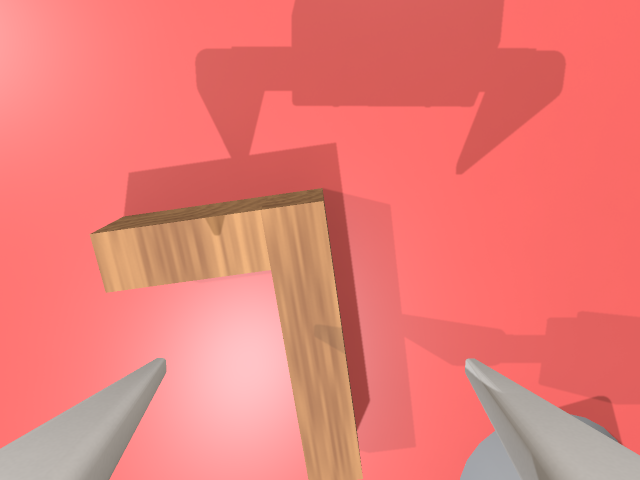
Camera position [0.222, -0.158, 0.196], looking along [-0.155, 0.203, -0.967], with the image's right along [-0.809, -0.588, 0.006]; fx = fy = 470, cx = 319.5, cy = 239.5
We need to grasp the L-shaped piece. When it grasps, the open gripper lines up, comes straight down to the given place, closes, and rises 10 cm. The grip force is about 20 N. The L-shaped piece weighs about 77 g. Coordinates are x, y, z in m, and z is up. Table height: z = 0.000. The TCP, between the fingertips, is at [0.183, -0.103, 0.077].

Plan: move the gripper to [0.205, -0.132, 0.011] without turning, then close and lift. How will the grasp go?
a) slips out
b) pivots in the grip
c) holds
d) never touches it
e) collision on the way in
a

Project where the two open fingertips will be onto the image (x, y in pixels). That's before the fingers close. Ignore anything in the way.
[207, 195] and [418, 196]

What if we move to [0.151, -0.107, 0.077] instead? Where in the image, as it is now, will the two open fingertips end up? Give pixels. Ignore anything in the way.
[267, 410] and [557, 410]

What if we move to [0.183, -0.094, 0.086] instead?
[139, 404] and [453, 404]

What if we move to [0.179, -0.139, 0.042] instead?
[264, 240] and [511, 241]

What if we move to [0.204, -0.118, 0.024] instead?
[182, 233] and [405, 233]
